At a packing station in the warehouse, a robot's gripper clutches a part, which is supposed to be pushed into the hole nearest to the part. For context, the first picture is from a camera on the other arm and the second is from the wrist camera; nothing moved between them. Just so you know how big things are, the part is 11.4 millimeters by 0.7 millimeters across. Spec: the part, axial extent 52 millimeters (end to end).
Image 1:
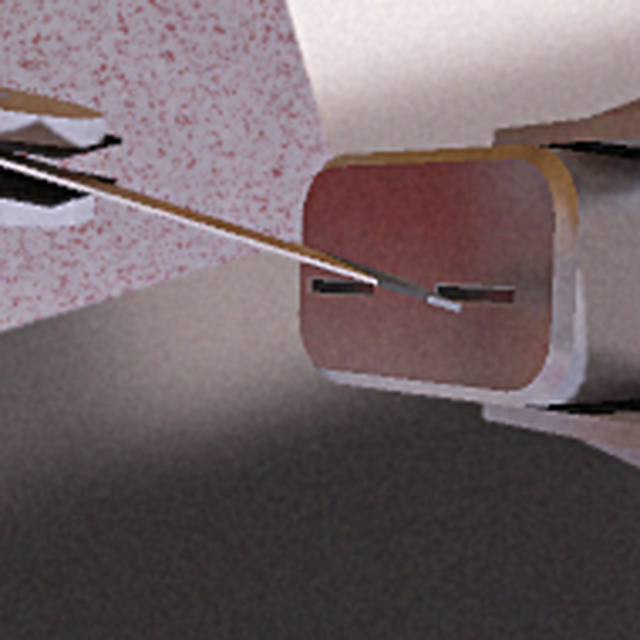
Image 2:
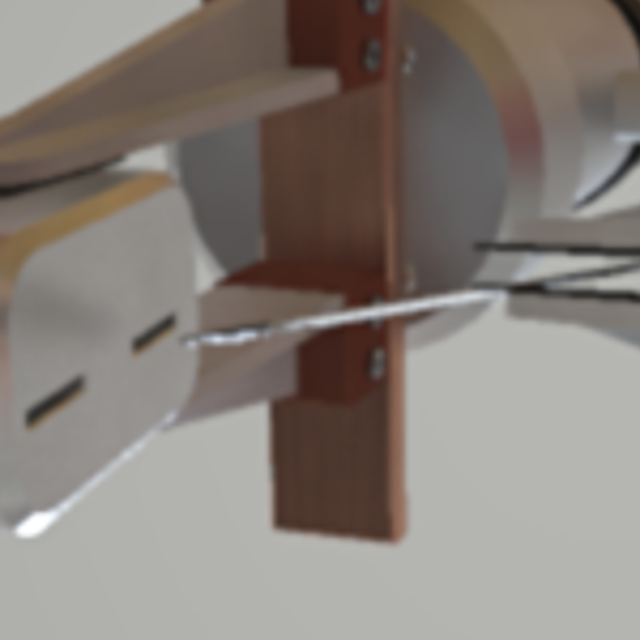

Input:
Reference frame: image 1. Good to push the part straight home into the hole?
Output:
No. Tilt the part's back end 14° down in the image and 7° closer to the camera, pivoting on its tip. Twist it 14° counterclockwise, as seen from its back end. Then guide it straight in.
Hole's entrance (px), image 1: (473, 294)
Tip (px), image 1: (432, 295)
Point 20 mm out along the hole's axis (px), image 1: (319, 290)
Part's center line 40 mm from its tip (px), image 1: (51, 172)
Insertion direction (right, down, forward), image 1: [0.66, -0.01, 0.75]
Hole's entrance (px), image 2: (156, 333)
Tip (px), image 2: (209, 338)
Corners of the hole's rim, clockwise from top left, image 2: (132, 342), (177, 312), (178, 325), (133, 356)
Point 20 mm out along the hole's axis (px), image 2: (343, 344)
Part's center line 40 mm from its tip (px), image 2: (572, 277)
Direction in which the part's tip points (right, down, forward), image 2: [-0.95, 0.14, 0.29]
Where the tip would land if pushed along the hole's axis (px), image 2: (156, 334)
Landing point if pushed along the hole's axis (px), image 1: (472, 296)
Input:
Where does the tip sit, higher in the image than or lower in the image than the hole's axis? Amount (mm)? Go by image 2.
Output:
Lower, 0.1 mm
